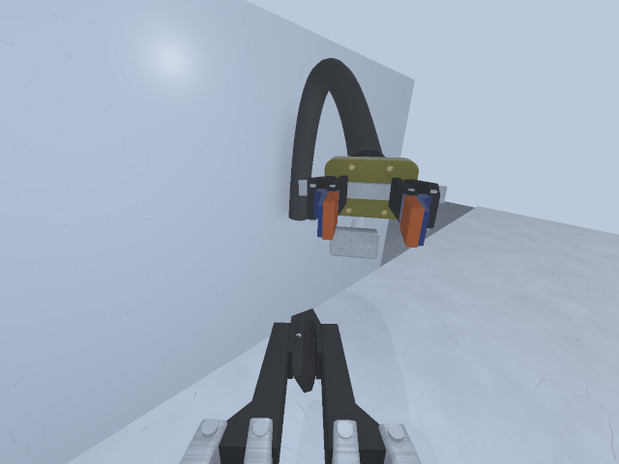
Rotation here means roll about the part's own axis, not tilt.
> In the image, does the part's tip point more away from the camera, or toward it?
away

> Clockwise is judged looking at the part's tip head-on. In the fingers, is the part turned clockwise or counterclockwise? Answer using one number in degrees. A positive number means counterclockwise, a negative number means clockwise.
-26
